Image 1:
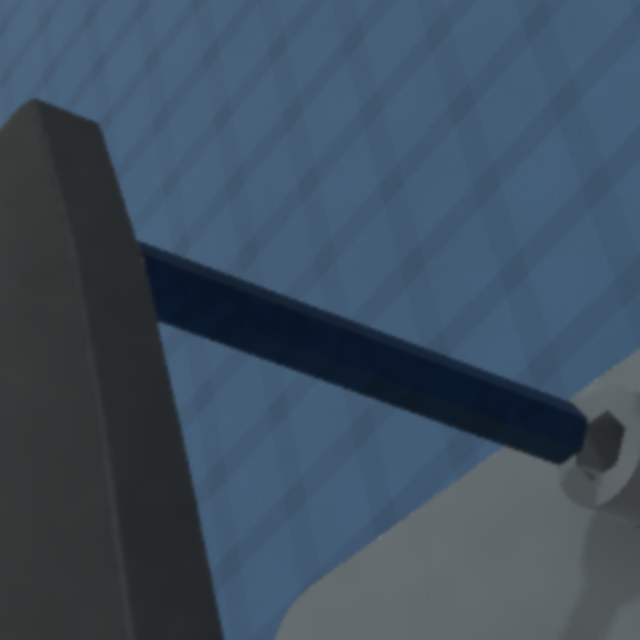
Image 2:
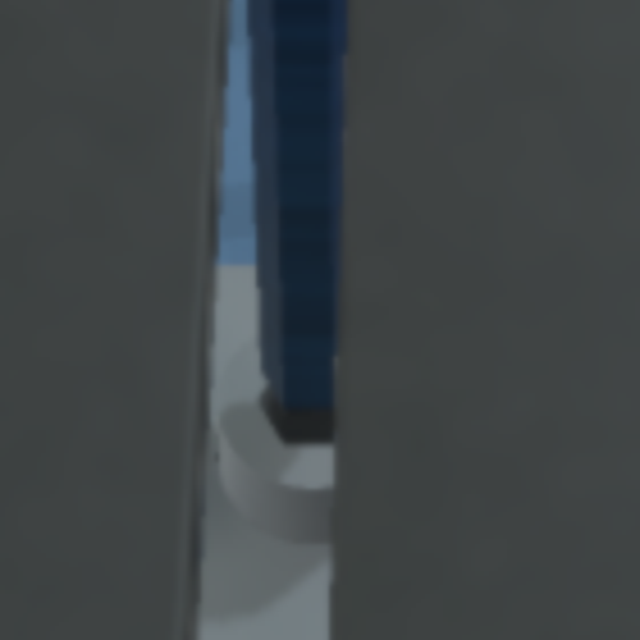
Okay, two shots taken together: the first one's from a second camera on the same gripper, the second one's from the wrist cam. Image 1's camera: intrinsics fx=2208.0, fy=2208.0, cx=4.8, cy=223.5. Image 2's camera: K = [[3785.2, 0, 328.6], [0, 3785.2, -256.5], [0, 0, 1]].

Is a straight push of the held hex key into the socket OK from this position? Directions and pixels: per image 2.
Yes. It's lined up and straight, so slide it straight in.
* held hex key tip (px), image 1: [569, 435]
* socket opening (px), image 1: [600, 445]
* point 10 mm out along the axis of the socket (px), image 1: [466, 395]
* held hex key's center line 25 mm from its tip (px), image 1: [215, 305]
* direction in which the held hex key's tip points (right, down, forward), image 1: [0.87, 0.32, 0.36]
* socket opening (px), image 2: [313, 401]
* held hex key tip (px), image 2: [309, 373]
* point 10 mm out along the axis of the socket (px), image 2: [313, 269]
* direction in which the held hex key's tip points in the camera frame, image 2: [0.00, 0.63, 0.78]
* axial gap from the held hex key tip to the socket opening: 2.2 mm
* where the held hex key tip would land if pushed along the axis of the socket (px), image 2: [309, 401]
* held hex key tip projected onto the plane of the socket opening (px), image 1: [598, 446]
